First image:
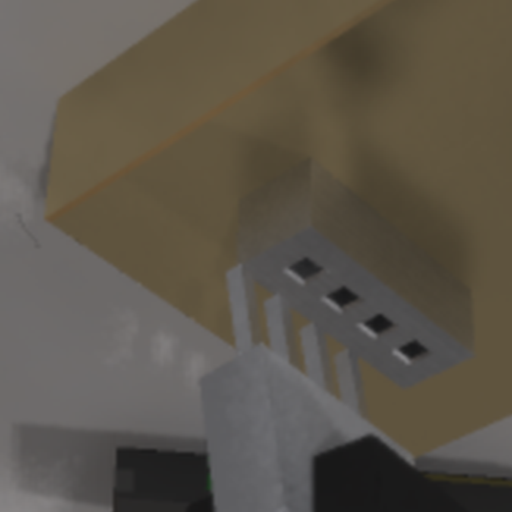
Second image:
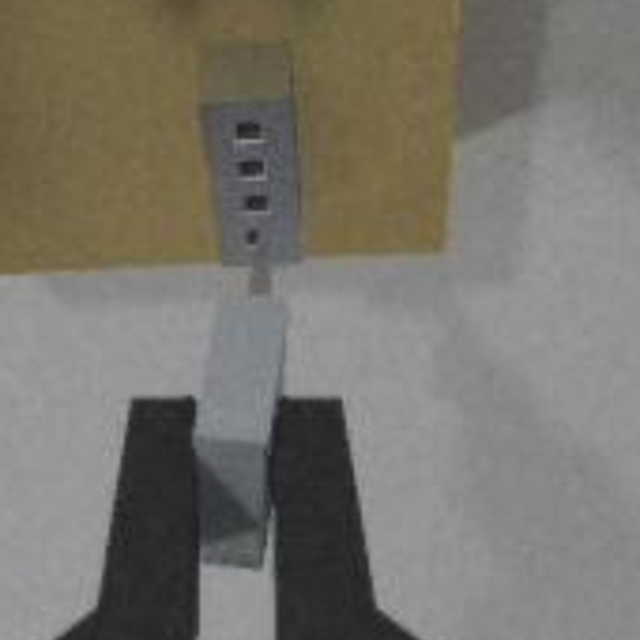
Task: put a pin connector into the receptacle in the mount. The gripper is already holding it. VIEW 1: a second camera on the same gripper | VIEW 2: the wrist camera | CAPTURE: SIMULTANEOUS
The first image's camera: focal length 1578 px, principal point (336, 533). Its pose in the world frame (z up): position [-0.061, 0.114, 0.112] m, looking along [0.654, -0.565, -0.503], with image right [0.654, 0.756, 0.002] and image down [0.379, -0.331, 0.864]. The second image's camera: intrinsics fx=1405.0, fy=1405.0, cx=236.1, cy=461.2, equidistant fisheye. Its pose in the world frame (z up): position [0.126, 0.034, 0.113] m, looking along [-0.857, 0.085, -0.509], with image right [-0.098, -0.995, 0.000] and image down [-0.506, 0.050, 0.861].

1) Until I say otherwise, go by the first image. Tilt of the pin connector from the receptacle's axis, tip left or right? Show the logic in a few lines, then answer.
Tip at (294, 316)
10 mm back along its center line: (309, 410)
If it were straight, that would be at (293, 413)
The difference has a component of 16.7 px right
At about 12.22 px/mm, that's 16.7 / 12.22 = 1.4 mm
Its tail end leans asin(1.4 / 10) = 8° that way, so its tip points left
Answer: left

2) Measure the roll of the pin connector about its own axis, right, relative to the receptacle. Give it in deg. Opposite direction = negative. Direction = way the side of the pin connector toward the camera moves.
+5

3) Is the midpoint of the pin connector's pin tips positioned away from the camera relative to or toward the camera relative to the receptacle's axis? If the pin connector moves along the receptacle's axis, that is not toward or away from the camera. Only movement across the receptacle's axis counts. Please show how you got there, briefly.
The first image: tip at (294, 316), receptacle at (360, 313)
The second image: tip at (265, 282), receptacle at (253, 188)
Let g be the gap along the axis, d the offset away from the first image's camera, and s the offset to the right in the first image
s ≈ -5.8 mm
In the first image it looks 0.1 mm out along the axis: 0.79 g + 0.62 d + 0.02 s = 0.1
In the second image it looks 9.2 mm out along the axis: 0.75 g - 0.54 d - 0.39 s = 9.2
Solving: g = 5.0 mm, d = -6.0 mm
Answer: toward

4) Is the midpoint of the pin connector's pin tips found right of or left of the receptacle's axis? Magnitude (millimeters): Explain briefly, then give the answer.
Tip at (294, 316), receptacle at (360, 313)
Gap along the axis ≈ 5.0 mm
Pushed straight in, it lands at (295, 270)
Its miss has a component of 65.3 px left
Scale that way ≈ 11.32 px/mm
Offset = 65.3 / 11.32 = 5.8 mm
Answer: left, 5.8 mm

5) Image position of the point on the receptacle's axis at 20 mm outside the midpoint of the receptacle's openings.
(363, 503)

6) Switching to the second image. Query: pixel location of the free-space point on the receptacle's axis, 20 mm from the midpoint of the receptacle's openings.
(255, 361)

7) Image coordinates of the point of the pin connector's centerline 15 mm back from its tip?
(246, 406)

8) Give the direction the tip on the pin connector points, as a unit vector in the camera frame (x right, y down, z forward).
[0.13, -0.82, 0.55]

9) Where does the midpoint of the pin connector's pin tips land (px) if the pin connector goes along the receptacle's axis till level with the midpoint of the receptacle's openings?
(264, 243)

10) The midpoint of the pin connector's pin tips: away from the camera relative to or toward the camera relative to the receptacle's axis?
away

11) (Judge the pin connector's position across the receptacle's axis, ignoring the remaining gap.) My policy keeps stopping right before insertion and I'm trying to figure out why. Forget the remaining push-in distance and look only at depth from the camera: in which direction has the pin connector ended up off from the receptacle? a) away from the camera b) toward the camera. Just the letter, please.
a
